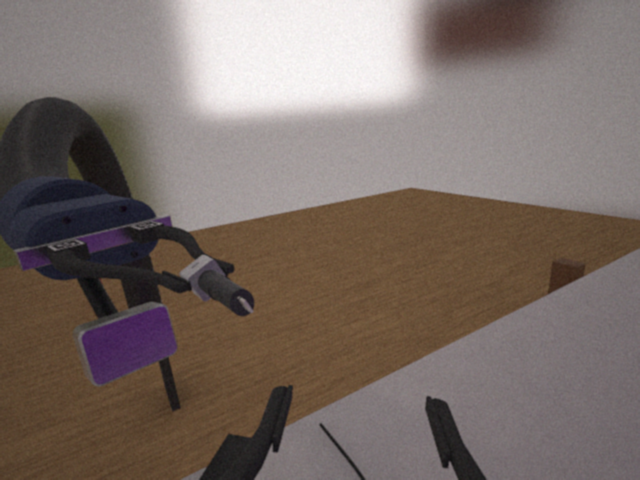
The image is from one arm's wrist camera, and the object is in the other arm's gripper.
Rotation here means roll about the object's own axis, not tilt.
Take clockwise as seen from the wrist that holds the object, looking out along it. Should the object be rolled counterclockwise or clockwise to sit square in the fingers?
counterclockwise
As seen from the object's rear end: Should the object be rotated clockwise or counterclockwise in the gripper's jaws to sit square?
counterclockwise
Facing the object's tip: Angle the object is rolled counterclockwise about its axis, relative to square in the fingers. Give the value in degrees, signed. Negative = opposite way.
24
